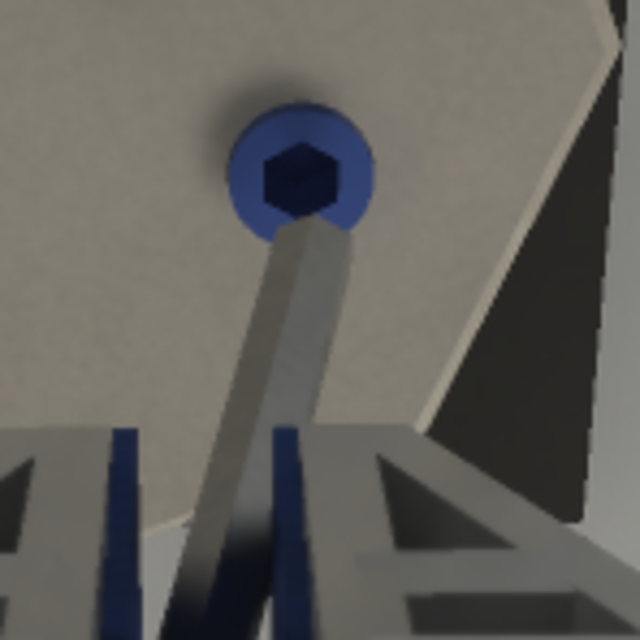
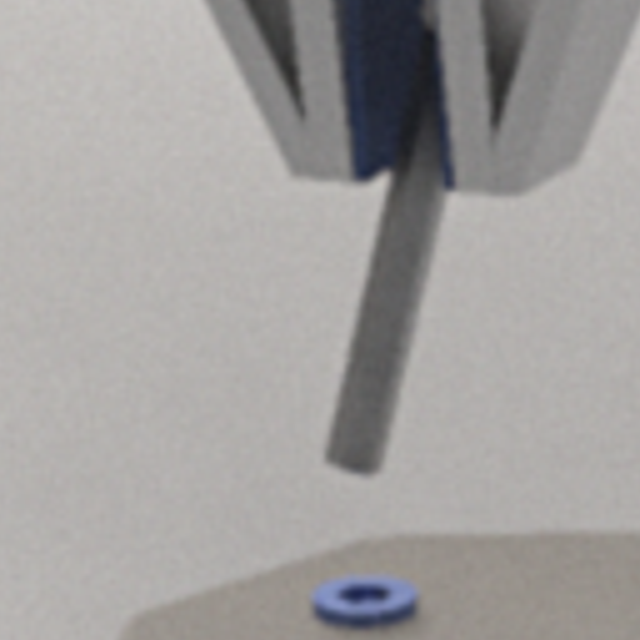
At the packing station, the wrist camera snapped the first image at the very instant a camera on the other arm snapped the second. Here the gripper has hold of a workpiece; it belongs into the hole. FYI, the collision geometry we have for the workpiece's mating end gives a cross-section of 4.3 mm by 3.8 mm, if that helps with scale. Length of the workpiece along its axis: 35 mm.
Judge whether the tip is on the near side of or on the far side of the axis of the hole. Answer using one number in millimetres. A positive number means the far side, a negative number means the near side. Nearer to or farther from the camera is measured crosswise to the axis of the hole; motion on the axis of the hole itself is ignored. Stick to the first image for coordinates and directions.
0
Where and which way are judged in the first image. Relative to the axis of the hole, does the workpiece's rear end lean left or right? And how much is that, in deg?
left, 13 degrees
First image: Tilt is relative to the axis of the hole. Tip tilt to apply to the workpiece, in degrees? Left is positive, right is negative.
+13°
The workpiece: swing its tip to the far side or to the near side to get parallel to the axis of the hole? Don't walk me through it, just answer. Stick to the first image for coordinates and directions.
far side
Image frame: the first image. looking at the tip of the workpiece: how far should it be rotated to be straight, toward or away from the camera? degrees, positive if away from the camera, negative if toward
+12°
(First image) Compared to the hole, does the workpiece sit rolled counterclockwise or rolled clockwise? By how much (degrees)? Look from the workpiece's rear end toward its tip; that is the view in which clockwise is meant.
0 degrees
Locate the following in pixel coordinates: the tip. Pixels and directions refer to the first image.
[315, 246]
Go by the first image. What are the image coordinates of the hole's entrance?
[301, 181]
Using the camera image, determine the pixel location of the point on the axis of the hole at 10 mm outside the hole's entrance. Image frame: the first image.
[308, 256]
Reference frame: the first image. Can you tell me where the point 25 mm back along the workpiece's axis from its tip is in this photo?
[221, 591]
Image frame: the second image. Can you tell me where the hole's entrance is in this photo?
[364, 594]
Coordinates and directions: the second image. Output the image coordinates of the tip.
[351, 469]
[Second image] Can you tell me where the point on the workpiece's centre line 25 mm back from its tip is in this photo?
[432, 126]
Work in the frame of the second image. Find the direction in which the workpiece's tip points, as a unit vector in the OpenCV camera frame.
[-0.26, 0.92, 0.28]
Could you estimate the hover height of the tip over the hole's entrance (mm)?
10 mm
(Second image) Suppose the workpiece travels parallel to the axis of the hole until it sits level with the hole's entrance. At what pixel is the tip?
[358, 595]
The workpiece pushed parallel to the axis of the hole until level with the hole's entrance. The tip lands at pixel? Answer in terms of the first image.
[307, 173]
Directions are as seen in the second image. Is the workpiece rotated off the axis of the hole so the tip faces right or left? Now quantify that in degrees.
left, 16 degrees
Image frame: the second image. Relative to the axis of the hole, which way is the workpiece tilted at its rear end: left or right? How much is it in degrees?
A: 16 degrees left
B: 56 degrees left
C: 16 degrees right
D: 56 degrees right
C
